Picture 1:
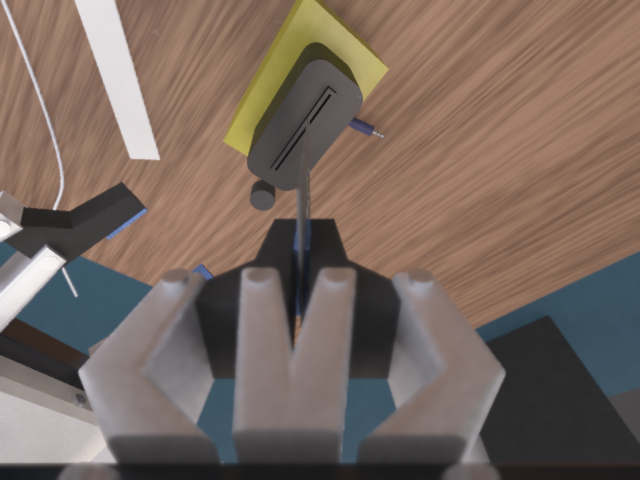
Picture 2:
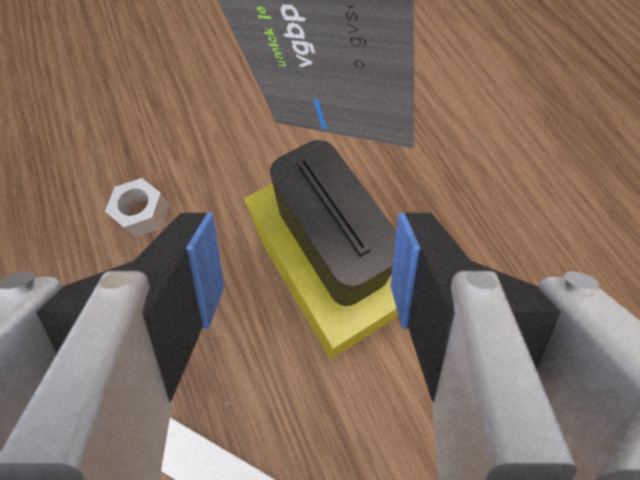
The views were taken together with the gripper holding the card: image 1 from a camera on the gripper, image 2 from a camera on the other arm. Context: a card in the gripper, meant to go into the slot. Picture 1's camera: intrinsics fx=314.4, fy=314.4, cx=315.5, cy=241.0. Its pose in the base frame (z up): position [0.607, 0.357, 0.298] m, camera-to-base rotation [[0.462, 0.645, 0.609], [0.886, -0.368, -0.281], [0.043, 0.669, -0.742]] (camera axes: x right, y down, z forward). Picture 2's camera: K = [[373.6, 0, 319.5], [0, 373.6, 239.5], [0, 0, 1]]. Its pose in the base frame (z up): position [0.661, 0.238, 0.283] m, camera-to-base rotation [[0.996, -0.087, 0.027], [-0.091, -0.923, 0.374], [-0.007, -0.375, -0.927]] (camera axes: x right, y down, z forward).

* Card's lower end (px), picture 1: (309, 180)
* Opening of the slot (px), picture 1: (300, 135)
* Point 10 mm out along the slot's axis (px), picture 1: (301, 143)
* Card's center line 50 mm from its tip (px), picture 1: (306, 229)
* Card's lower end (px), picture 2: (340, 134)
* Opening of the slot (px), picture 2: (331, 201)
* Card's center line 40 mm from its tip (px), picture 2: (314, 36)
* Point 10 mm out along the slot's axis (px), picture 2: (332, 191)
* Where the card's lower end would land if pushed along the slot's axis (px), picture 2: (336, 196)
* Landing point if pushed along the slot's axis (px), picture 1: (306, 137)

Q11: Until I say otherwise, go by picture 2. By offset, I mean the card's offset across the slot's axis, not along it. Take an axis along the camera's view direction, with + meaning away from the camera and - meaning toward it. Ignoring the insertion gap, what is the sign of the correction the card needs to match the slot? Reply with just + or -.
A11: -

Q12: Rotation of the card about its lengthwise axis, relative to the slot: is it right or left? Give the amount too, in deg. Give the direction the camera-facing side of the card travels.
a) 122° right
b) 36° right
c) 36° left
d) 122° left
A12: b

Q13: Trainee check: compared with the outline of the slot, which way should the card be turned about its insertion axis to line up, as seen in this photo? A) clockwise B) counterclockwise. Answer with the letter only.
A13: A

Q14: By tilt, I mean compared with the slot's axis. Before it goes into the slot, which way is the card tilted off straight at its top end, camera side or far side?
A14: Far side

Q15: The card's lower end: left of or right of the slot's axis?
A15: Right

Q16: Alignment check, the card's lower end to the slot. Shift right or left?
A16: Left

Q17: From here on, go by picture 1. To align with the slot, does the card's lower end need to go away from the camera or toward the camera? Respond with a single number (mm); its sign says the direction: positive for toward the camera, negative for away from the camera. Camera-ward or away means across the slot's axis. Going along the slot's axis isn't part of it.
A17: 1.0
